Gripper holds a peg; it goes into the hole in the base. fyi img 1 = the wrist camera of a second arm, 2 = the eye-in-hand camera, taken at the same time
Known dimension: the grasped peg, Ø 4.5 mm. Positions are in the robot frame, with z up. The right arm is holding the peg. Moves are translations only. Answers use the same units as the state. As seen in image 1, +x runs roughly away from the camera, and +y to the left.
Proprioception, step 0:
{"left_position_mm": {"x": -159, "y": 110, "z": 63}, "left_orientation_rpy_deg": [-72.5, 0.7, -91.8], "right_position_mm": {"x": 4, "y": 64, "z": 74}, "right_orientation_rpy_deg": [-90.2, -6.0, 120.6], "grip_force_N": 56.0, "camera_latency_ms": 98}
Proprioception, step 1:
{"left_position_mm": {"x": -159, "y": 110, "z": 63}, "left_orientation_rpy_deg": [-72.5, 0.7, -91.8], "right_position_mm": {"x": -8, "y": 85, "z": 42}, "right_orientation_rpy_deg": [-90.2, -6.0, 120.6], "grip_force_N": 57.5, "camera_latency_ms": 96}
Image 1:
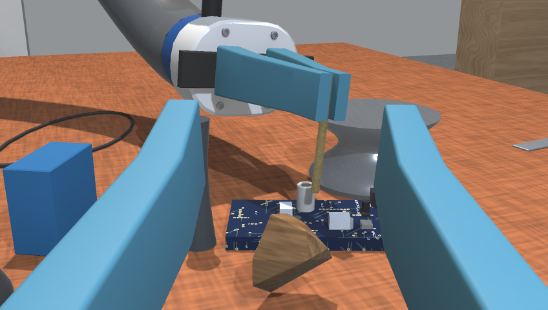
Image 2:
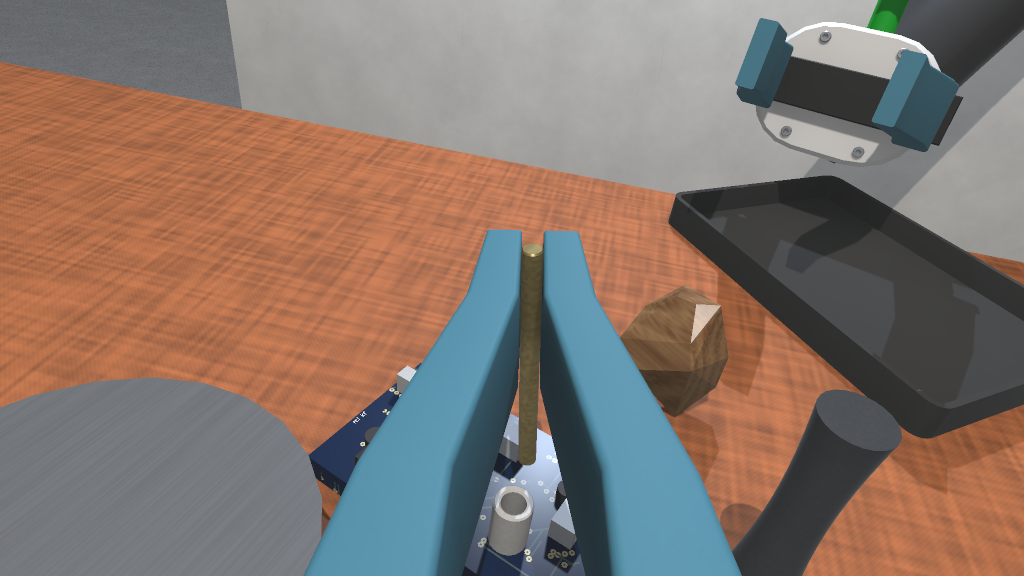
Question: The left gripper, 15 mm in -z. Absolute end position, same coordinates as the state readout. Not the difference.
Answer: {"x": -159, "y": 110, "z": 48}

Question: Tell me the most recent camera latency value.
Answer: 96 ms
